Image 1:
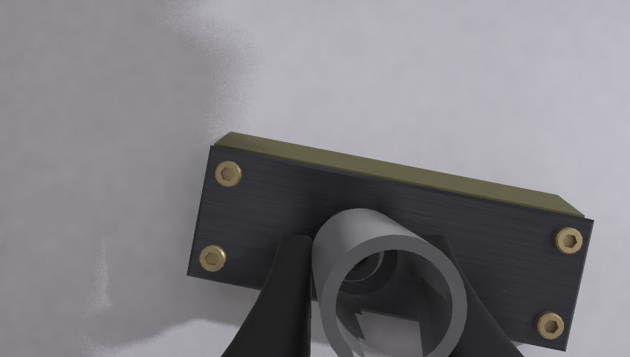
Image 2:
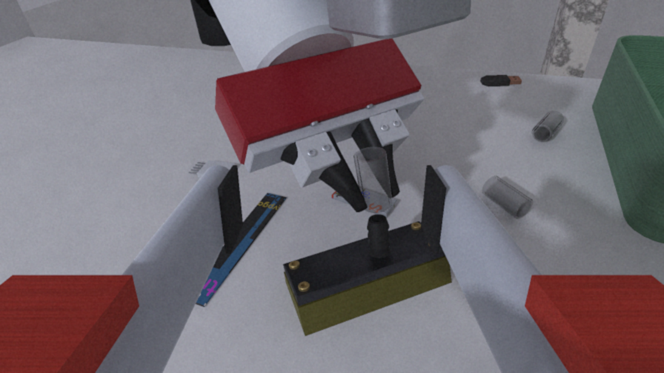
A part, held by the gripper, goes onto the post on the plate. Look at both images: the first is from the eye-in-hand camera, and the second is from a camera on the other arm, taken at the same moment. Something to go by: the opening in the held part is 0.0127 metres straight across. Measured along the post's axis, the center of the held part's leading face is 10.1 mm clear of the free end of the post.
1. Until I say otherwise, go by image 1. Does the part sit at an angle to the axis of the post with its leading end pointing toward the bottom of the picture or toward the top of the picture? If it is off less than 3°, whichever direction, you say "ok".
ok
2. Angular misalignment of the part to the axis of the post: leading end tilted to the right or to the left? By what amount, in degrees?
Left, 4°
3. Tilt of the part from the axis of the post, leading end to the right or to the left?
Left
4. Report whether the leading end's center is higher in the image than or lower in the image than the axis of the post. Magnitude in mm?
Higher, 1.6 mm
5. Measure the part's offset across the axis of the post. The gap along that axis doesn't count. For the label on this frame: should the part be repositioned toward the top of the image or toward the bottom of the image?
Bottom
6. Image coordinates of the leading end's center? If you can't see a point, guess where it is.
(359, 256)
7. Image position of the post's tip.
(353, 254)
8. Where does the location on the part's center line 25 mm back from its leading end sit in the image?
(386, 297)
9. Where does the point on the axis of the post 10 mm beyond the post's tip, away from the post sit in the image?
(355, 266)
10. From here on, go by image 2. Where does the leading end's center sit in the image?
(377, 204)
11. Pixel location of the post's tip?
(377, 218)
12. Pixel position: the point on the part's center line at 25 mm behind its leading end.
(370, 162)
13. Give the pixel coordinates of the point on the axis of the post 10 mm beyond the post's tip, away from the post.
(376, 203)
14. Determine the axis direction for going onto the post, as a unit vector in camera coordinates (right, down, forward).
[0.12, 0.87, 0.47]
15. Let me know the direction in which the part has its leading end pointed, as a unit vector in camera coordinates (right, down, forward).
[0.18, 0.85, 0.50]
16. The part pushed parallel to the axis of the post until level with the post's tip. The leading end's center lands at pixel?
(378, 220)
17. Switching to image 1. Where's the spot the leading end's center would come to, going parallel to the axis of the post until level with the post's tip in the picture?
(356, 246)
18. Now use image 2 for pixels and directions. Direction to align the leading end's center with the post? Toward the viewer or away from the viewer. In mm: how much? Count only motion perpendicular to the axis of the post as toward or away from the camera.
Away, 1.6 mm
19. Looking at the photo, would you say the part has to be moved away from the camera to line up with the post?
Yes
